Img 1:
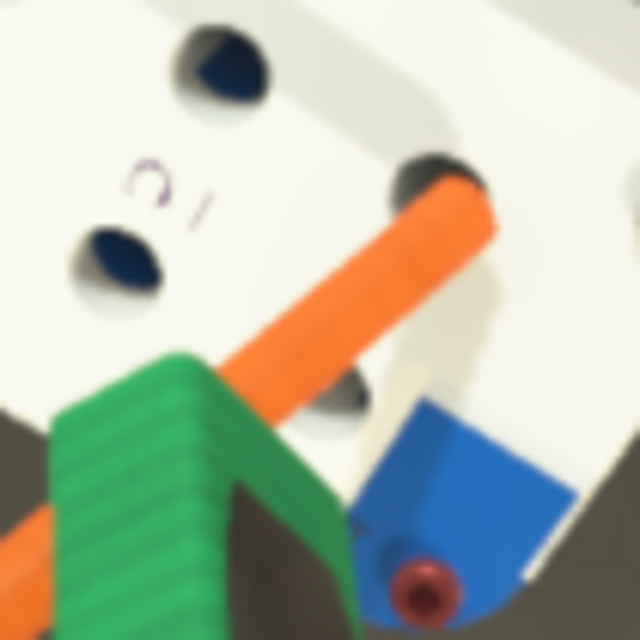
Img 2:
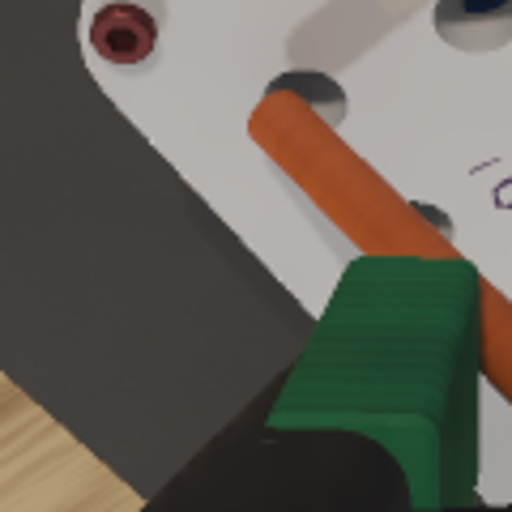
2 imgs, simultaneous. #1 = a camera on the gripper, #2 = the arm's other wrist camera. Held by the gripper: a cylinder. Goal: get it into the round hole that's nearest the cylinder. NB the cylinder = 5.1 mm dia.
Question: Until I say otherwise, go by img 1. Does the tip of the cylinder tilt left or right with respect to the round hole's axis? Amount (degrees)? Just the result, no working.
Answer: 20° right
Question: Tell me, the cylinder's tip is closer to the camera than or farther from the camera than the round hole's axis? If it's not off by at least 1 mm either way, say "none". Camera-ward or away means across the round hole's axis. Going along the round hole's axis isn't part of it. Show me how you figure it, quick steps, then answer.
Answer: Img 1: tip at x=470, y=209, round hole at x=438, y=204
Img 2: tip at x=272, y=115, round hole at x=304, y=104
Let g be the gap along the axis, d the offset away from img 1's camera, and s the offset to the right in img 1
s ≈ 2.0 mm
In img 1 it looks -0.6 mm out along the axis: 0.36 g + 0.93 d - 0.02 s = -0.6
In img 2 it looks 1.1 mm out along the axis: 0.62 g - 0.56 d - 0.56 s = 1.1
Solving: g = 2.3 mm, d = -1.5 mm
So: closer
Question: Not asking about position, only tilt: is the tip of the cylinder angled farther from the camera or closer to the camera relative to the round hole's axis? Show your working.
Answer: Tip at x=470, y=209
30 mm back along its center line: x=144, y=483
If it were straight, that would be at x=384, y=404
The difference has a component of 222.6 px farther from the camera
At about 16.51 px/mm, that's 222.6 / 16.51 = 13.5 mm
Its tail end leans asin(13.5 / 30) = 27° that way, so its tip points closer to the camera
So: closer
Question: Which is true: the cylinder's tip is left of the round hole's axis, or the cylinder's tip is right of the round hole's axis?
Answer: right
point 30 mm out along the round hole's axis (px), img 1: x=346, y=393
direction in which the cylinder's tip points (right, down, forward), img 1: [0.72, -0.60, 0.34]
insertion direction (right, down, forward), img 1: [0.36, -0.50, 0.79]
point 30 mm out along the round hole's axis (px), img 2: x=279, y=371
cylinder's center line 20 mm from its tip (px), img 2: x=410, y=252
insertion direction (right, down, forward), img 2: [-0.05, -0.63, 0.77]
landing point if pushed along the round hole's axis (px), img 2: x=274, y=98
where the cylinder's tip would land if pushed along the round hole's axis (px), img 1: x=475, y=198
